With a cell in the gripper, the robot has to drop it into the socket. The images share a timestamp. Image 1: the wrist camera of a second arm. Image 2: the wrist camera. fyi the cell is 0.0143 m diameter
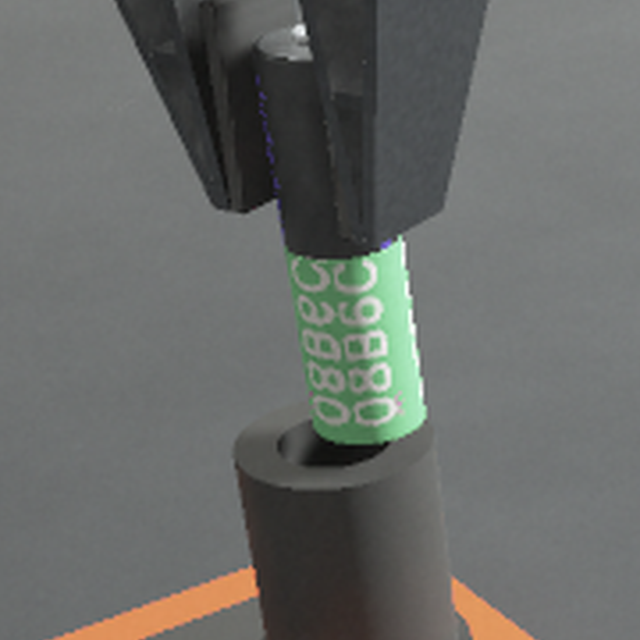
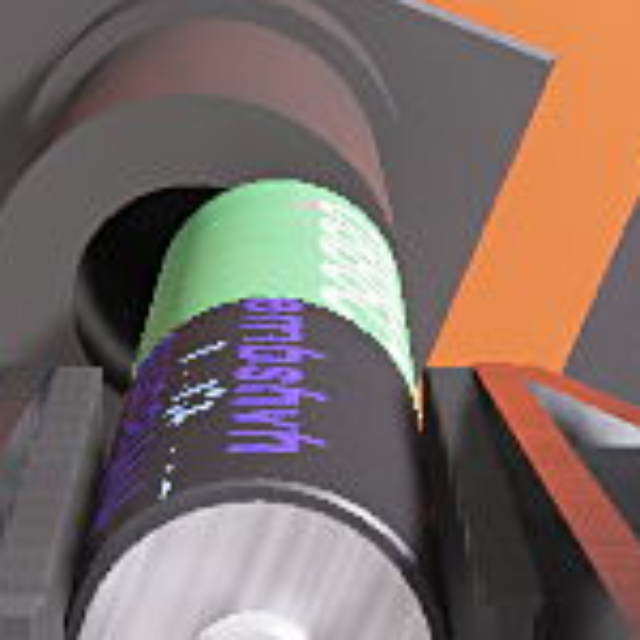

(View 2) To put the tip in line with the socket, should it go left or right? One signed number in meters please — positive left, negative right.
0.0051
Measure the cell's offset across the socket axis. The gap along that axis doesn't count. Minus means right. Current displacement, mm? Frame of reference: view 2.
-5.1 mm
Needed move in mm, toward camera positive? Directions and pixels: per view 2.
-1.8 mm
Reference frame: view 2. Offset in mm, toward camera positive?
1.8 mm
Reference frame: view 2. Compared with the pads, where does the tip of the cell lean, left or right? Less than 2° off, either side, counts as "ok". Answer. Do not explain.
ok
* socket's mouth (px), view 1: [334, 441]
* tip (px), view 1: [369, 421]
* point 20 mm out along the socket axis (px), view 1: [313, 300]
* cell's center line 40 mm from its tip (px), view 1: [325, 123]
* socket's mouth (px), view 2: [192, 303]
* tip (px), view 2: [279, 297]
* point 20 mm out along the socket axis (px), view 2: [176, 409]
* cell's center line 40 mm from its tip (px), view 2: [262, 564]
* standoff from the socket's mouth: 0.0036 m
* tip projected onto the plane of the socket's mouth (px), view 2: [279, 281]
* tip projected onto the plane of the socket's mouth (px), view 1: [373, 445]
